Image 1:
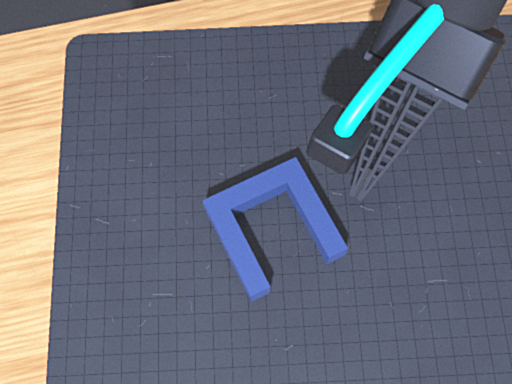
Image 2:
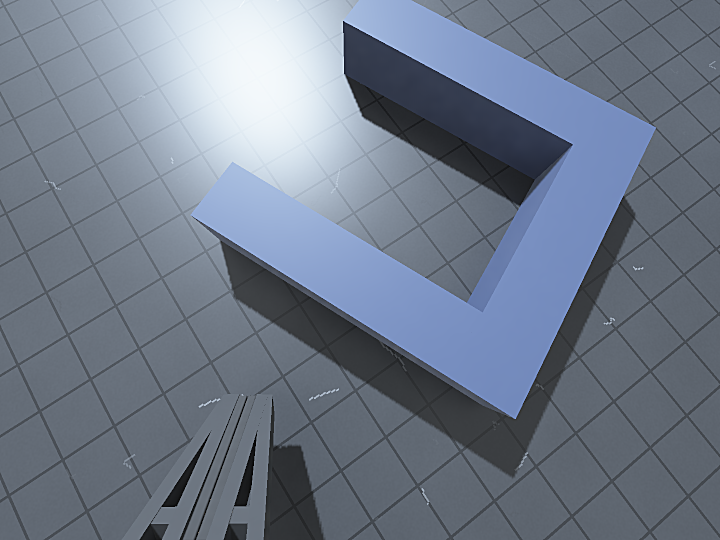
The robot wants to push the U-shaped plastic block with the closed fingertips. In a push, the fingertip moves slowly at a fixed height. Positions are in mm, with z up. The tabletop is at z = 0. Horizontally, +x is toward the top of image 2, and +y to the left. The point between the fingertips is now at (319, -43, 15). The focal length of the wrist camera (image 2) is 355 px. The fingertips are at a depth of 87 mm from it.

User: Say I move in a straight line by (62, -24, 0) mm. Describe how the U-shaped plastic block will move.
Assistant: It slides, and turns clockwise by about 20° (seen from above).

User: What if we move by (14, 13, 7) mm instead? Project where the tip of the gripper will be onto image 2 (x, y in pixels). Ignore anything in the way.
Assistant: (190, 347)

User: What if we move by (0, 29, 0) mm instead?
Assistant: (130, 404)

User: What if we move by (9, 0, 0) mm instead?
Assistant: (252, 366)

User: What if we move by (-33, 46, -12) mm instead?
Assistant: (70, 534)

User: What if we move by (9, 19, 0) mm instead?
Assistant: (173, 366)
